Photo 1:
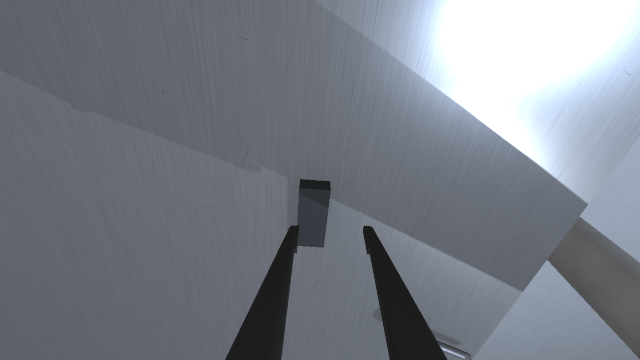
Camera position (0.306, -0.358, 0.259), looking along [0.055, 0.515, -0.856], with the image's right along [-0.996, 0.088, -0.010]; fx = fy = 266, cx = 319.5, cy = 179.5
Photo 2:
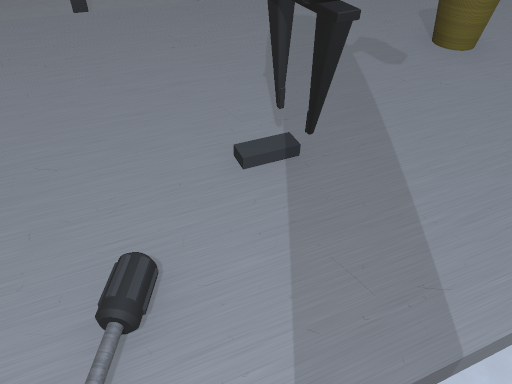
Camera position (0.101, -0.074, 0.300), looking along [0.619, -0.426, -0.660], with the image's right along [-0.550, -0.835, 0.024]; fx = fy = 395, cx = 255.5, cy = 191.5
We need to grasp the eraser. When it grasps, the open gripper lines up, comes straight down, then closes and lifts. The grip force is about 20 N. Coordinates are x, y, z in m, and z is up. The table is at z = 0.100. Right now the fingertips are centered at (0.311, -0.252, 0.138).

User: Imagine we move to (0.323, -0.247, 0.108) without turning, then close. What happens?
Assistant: It's held firmly, and lifts cleanly.

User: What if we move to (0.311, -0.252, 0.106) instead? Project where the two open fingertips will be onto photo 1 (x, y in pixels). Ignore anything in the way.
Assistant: (302, 196) and (357, 197)
